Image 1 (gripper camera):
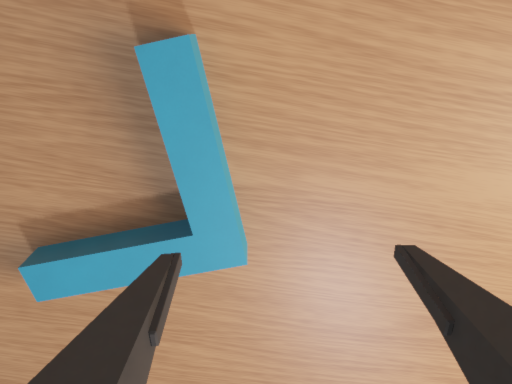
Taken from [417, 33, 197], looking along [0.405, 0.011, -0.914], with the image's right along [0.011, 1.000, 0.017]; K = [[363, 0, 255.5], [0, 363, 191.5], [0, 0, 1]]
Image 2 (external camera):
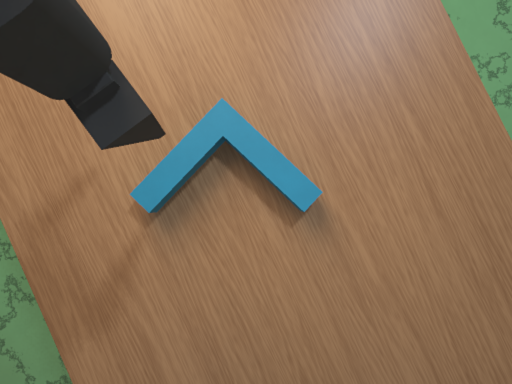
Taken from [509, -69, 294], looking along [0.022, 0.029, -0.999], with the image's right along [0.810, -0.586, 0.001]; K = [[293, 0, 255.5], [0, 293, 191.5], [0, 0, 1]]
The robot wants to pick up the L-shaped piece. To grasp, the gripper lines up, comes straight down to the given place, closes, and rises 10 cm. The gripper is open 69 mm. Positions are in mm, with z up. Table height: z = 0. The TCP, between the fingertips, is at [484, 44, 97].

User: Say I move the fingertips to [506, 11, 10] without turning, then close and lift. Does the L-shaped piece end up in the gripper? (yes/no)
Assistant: yes
